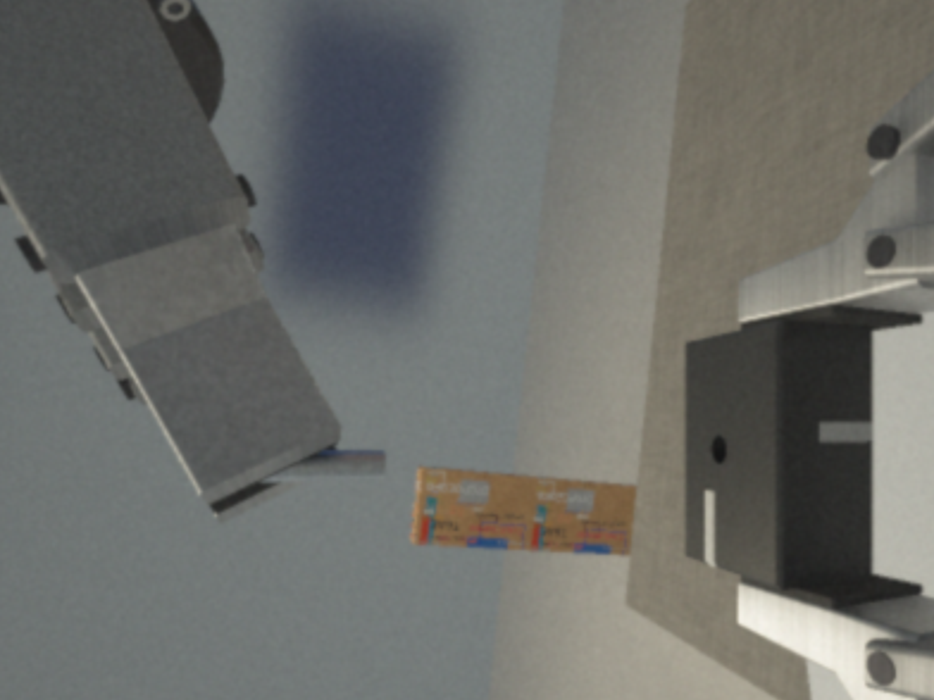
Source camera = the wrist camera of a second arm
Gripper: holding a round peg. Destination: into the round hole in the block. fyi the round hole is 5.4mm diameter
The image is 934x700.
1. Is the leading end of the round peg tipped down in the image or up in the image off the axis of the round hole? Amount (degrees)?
0°

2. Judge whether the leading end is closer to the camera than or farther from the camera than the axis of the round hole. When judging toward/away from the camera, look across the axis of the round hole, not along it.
farther

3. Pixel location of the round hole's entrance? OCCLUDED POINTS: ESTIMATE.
(719, 449)

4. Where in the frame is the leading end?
(384, 464)

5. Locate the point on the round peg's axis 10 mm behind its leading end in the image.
(321, 465)

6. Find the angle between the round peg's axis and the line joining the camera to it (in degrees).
87

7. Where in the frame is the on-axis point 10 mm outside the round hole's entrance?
(670, 450)

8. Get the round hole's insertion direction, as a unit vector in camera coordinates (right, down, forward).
[0.93, 0.00, 0.36]

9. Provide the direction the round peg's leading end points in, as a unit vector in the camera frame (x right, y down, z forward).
[0.95, 0.00, 0.32]

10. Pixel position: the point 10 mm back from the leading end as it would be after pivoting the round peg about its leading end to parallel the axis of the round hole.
(321, 465)

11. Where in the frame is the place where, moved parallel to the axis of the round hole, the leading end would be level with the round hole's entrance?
(691, 459)
